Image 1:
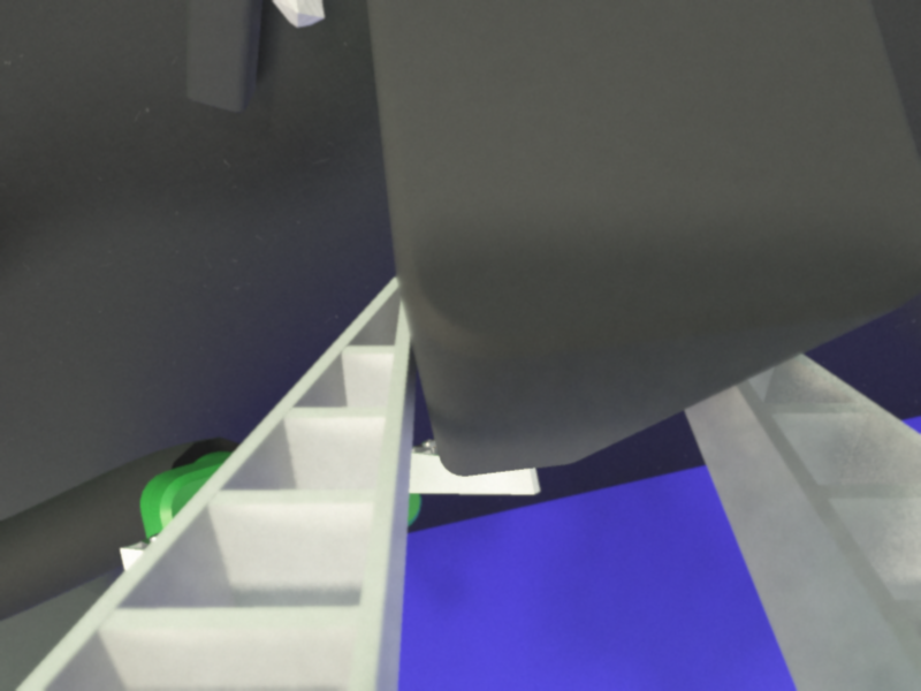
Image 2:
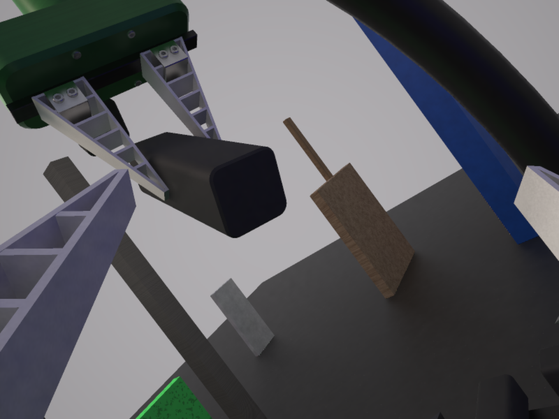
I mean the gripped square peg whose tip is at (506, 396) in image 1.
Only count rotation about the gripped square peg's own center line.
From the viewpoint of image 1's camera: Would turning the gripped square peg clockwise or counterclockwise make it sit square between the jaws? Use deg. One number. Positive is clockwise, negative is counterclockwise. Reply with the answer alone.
6
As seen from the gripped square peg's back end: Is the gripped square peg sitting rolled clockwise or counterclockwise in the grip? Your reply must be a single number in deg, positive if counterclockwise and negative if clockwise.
6
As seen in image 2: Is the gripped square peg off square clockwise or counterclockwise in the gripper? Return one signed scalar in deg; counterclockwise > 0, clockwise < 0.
-6
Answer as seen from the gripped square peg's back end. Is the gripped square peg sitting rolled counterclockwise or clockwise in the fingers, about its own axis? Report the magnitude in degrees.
counterclockwise, 6 degrees
